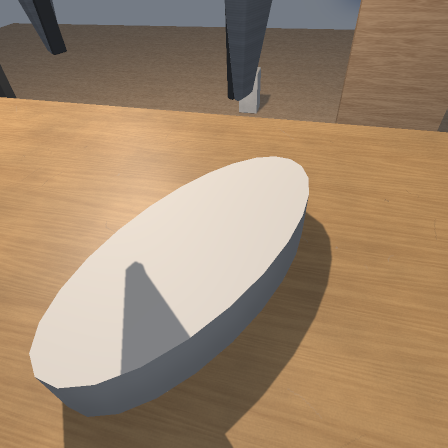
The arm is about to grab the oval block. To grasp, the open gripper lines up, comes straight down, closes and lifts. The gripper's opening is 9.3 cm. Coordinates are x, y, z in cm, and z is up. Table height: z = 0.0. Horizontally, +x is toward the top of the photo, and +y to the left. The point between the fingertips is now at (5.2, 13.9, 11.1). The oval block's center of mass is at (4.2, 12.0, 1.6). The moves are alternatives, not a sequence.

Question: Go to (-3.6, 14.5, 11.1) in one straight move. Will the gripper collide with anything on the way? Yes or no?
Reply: No

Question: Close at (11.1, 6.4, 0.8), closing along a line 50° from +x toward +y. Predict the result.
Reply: It slips out as the fingers close.

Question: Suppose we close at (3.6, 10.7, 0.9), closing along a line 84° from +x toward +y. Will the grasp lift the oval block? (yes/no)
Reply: no

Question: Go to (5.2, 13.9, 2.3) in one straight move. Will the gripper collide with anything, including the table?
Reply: Yes

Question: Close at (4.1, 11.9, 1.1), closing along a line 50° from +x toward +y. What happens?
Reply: It's held firmly, and lifts cleanly.

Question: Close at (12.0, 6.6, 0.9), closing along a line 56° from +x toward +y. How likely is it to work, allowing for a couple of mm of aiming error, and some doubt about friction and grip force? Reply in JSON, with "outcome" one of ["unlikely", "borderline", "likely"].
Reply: {"outcome": "unlikely"}

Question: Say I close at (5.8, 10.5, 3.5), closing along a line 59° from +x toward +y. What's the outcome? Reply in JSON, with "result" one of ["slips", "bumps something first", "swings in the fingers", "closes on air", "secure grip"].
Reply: {"result": "closes on air"}

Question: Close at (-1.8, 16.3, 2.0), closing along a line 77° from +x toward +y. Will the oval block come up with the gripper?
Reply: No.

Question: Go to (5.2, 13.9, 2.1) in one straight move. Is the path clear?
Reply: No.

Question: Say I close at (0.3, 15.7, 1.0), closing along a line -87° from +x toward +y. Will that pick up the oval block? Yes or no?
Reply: No

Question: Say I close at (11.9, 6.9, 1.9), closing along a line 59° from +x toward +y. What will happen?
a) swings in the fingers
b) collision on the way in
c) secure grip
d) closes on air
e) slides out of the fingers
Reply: e
